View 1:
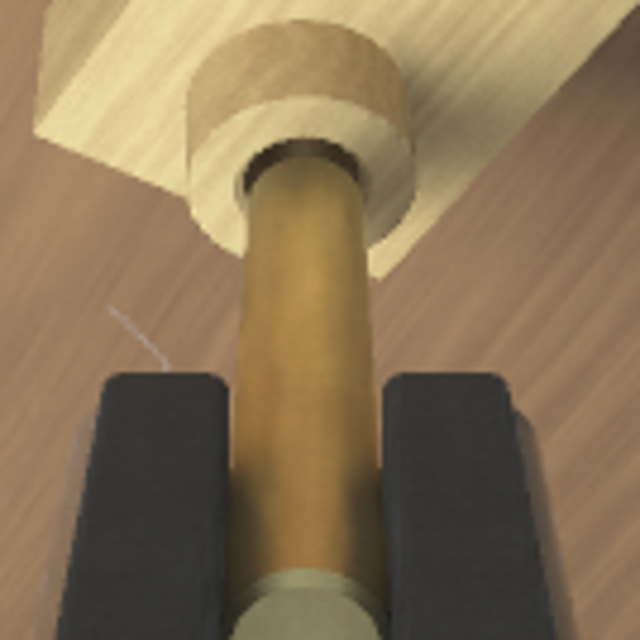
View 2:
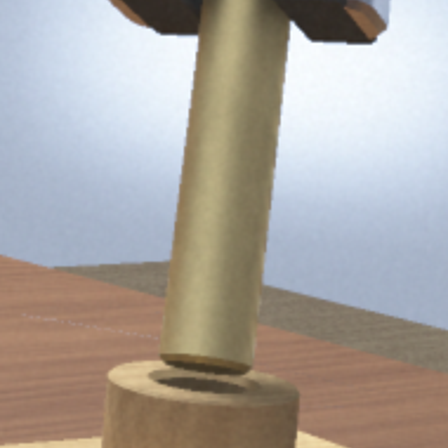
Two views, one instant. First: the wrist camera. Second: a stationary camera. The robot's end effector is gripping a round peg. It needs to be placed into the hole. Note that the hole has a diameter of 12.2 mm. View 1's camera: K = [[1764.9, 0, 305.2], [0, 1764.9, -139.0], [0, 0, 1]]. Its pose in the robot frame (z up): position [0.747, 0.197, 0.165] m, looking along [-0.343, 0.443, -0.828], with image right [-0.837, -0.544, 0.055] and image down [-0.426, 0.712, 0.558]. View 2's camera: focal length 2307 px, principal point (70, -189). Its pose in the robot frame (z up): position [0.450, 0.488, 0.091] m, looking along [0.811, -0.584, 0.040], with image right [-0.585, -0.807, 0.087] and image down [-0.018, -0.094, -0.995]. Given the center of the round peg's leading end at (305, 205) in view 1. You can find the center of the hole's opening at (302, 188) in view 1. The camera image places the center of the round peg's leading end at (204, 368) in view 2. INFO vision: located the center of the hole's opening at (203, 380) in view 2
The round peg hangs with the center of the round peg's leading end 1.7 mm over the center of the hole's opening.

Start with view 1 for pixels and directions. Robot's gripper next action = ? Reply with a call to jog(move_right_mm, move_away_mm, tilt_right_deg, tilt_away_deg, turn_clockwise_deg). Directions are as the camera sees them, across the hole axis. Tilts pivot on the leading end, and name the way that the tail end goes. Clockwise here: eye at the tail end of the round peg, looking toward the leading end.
jog(-0.2, -0.8, 2, 17, 0)
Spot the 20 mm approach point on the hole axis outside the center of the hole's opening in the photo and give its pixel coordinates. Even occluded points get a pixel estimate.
(314, 340)
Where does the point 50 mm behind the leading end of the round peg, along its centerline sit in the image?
(305, 523)
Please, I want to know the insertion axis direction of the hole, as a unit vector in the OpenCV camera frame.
[-0.06, -0.56, 0.83]
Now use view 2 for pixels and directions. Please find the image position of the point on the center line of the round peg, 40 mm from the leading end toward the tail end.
(241, 55)
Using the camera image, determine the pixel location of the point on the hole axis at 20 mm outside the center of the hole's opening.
(217, 219)
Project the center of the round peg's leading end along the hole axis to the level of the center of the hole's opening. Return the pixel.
(203, 382)
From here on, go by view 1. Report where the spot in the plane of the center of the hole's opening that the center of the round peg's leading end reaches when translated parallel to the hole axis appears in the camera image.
(304, 193)
